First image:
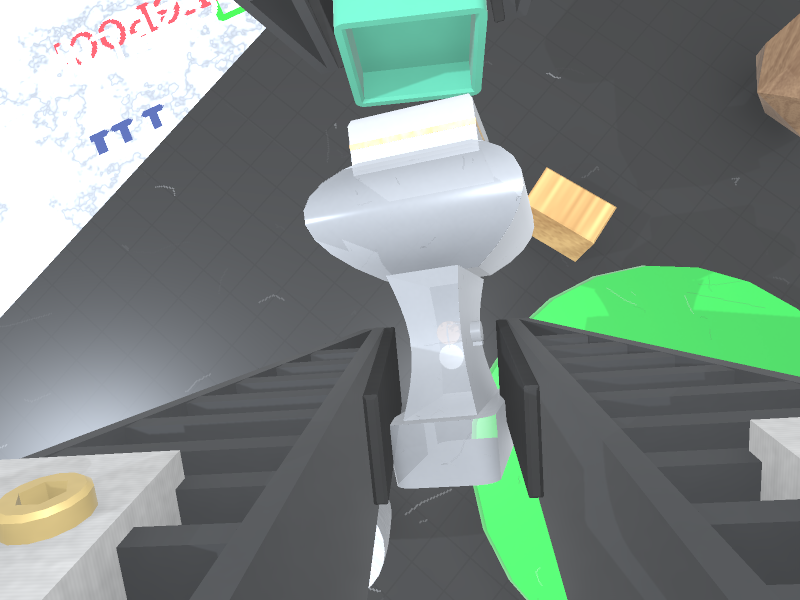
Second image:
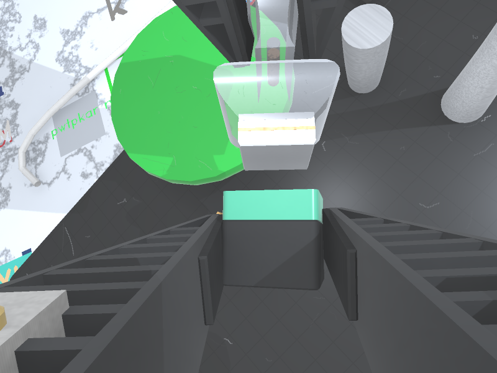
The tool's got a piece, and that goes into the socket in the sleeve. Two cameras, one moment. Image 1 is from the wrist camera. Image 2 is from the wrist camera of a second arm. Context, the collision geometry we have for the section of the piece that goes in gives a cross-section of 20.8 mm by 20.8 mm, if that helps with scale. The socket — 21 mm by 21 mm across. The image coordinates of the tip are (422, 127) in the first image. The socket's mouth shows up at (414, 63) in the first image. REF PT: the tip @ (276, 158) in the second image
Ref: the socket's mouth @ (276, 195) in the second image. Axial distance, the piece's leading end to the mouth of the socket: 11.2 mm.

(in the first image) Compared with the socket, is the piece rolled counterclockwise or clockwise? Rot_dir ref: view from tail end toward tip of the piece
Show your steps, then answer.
Across its tip, its midline runs from (369, 138) to (477, 115)
Matched to the socket, that would run from (367, 135) to (477, 119)
So it's rolled about 11° counterclockwise
=> counterclockwise

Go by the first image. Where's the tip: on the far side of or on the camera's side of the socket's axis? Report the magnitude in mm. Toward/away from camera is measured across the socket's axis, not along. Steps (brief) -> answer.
The first image: tip at (422, 127), socket at (414, 63)
The second image: tip at (276, 158), socket at (276, 195)
Let g be the gap along the axis, d the offset away from the first image's camera, and s the offset to the right in the first image
s ≈ 0.6 mm
In the first image it looks 10.6 mm out along the axis: 0.83 g + 0.57 d = 10.6
In the second image it looks 10.9 mm out along the axis: 0.99 g - 0.11 d - 0.02 s = 10.9
Solving: g = 11.3 mm, d = 2.2 mm
=> 2.2 mm to the far side

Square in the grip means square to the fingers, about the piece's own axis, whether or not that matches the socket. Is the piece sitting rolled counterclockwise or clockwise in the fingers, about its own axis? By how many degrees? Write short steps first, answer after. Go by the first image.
Across its tip, its midline runs from (369, 138) to (477, 115)
Square in the fingers, that would run from (367, 135) to (477, 118)
So it's rolled about 11° counterclockwise
=> 11° counterclockwise

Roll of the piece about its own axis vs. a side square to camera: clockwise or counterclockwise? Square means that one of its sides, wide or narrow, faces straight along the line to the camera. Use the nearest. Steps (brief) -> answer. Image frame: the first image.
Across its tip, its midline runs from (369, 138) to (477, 115)
Square to the camera, that would run from (367, 135) to (477, 118)
So it's rolled about 11° counterclockwise
=> counterclockwise

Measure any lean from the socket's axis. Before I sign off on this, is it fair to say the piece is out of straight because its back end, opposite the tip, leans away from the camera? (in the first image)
Yes

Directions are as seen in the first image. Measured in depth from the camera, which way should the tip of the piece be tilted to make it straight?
Away from the camera
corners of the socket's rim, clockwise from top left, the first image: (345, 31), (476, 16), (471, 90), (364, 101)
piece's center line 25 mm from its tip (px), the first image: (439, 266)
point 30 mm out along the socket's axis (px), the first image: (425, 223)
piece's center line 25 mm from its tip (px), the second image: (274, 84)
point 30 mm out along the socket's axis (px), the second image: (276, 94)
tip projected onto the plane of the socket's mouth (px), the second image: (276, 196)
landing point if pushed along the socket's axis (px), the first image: (417, 71)

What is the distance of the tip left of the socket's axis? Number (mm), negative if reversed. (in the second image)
0.1
